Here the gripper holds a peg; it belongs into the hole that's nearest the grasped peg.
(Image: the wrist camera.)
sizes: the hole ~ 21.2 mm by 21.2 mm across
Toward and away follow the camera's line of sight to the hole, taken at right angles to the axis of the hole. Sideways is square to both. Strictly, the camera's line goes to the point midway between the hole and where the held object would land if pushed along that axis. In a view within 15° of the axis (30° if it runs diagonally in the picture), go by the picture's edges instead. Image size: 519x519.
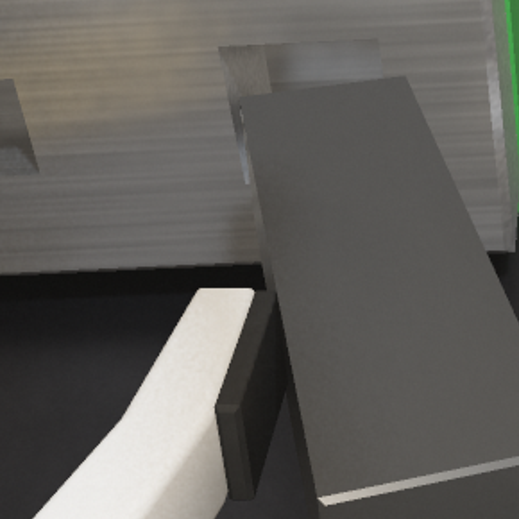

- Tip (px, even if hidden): [330, 157]
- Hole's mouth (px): [309, 113]
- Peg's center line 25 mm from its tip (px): [360, 258]
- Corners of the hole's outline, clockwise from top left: [217, 46], [378, 38], [397, 177], [245, 184]
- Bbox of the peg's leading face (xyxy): [242, 77, 410, 234]
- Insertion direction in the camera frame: [0.00, -0.48, 0.88]
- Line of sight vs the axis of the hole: 30.1°
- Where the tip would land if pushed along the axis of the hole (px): [342, 118]
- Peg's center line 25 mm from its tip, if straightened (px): [294, 268]
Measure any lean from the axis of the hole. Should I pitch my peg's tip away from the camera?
No.
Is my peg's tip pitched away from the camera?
Yes.
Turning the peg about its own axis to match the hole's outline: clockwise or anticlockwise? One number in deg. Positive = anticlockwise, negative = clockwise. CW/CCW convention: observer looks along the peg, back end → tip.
3.2
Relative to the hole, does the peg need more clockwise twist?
No.
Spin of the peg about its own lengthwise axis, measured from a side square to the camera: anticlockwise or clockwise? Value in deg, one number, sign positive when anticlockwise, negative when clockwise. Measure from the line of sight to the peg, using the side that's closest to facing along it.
-9.7
